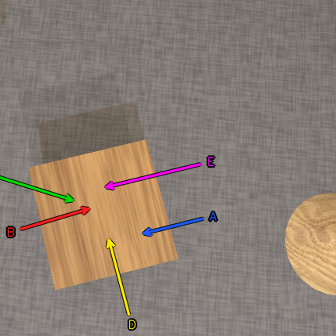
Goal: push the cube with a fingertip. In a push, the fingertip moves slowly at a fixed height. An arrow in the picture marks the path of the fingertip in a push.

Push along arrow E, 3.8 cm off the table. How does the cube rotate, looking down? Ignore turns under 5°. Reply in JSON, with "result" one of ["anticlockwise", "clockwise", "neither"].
{"result": "anticlockwise"}
